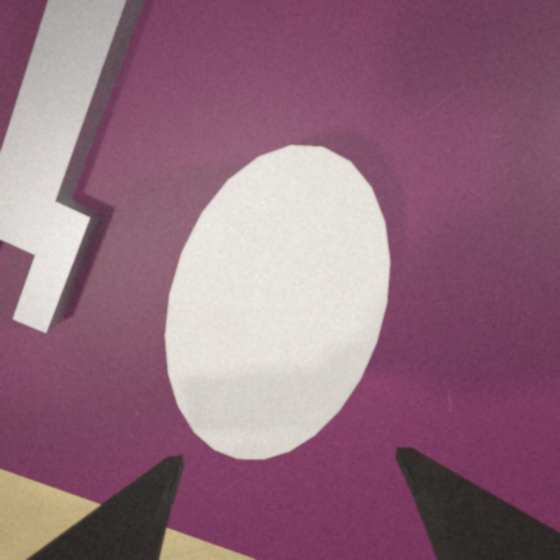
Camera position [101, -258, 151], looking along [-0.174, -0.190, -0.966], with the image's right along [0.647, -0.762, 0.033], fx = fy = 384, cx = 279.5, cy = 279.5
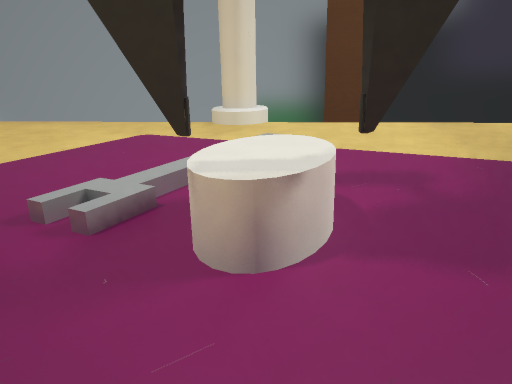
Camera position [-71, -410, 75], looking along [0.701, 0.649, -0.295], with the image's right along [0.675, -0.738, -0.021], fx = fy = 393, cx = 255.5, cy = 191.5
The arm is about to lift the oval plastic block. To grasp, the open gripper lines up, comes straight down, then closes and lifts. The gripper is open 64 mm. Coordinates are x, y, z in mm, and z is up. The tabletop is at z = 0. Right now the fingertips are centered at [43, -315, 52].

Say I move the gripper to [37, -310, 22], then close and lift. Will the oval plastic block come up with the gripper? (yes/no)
no

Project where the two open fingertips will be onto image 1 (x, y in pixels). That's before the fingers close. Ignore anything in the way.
[181, 407] and [350, 402]

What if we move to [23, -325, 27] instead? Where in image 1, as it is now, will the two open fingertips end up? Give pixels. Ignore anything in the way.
[187, 462] and [356, 456]

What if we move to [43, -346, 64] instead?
[262, 547] and [483, 537]

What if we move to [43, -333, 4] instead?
[241, 404] and [389, 399]

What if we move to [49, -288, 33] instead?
[139, 364] and [330, 358]

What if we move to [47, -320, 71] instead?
[192, 514] and [442, 503]
